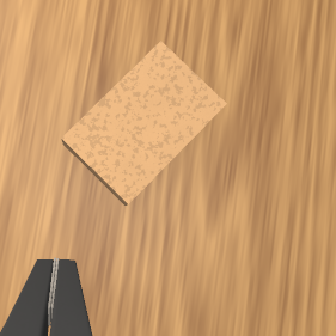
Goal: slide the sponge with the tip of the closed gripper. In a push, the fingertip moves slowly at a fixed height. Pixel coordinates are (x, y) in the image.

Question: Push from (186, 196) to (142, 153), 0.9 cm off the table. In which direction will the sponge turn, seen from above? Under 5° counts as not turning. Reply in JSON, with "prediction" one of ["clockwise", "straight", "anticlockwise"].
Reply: {"prediction": "clockwise"}
